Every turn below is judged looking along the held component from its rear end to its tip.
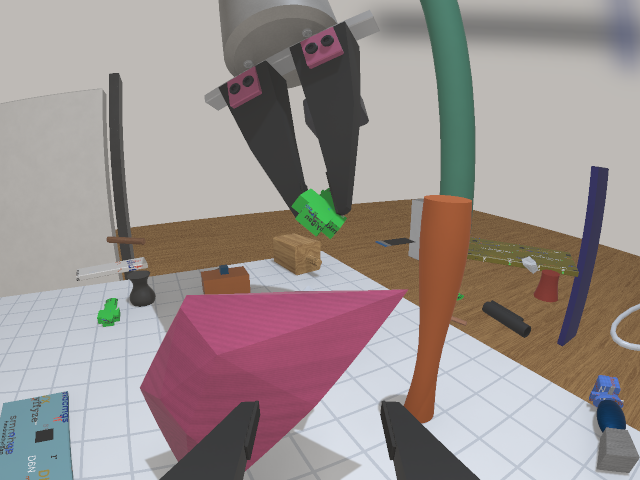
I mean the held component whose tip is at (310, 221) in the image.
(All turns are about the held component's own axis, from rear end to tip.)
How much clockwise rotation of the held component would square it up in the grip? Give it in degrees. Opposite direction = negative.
-29
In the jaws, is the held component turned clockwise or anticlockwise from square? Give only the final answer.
Clockwise
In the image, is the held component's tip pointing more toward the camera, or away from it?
Toward
